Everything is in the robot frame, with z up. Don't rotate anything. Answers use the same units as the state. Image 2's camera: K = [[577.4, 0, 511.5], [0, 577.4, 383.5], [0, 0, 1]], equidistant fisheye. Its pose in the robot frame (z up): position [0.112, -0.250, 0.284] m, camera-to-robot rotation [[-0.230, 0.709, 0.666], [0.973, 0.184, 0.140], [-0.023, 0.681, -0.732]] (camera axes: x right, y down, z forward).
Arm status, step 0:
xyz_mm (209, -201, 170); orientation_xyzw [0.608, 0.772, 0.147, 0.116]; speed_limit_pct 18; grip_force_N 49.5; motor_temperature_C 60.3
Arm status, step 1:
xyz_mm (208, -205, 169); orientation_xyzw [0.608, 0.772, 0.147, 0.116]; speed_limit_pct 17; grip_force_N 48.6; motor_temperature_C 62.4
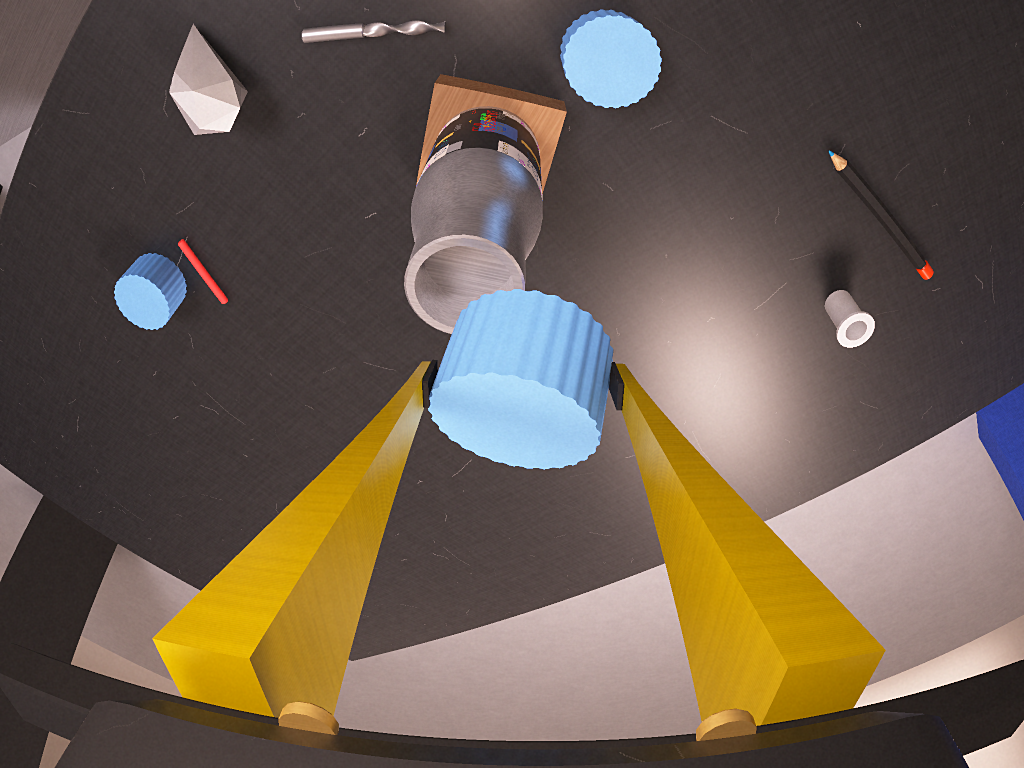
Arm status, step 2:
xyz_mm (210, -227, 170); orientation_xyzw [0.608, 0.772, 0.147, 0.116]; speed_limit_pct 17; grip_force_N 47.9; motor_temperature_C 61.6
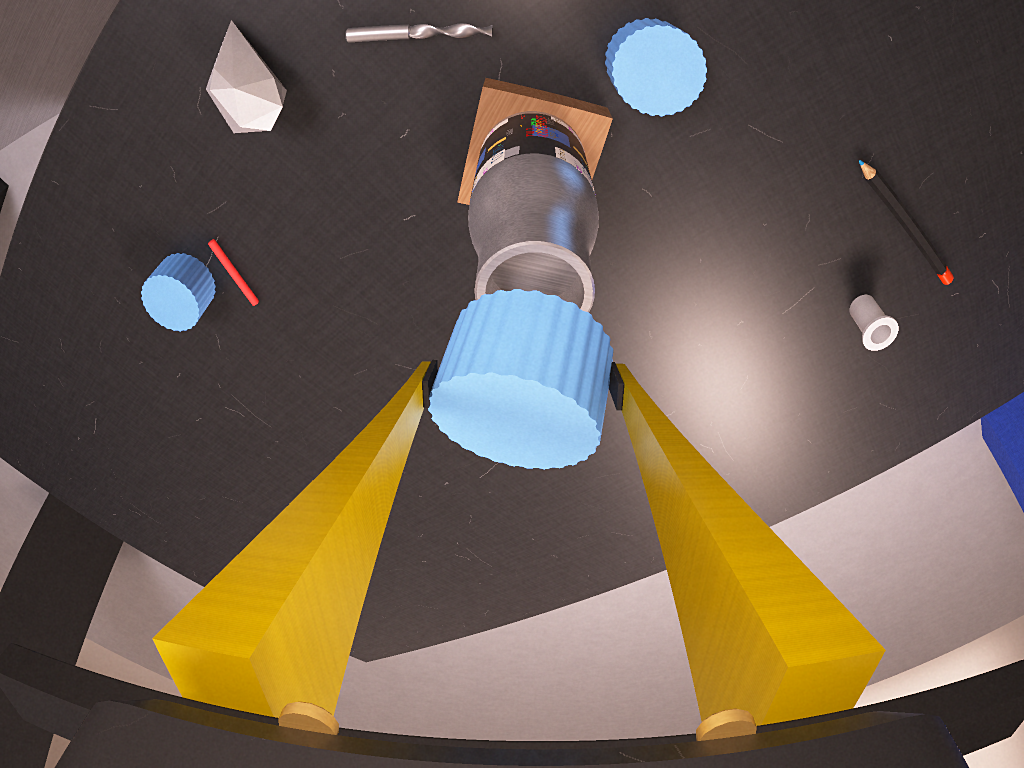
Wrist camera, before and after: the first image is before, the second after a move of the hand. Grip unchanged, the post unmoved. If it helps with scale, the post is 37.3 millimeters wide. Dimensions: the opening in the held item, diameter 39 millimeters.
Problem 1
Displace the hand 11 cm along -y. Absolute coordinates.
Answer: (210, -337, 170)
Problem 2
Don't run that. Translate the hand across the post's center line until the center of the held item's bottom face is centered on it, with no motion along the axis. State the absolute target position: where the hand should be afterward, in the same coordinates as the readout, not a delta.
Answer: (212, -226, 170)
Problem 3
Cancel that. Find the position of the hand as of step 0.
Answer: (209, -201, 170)
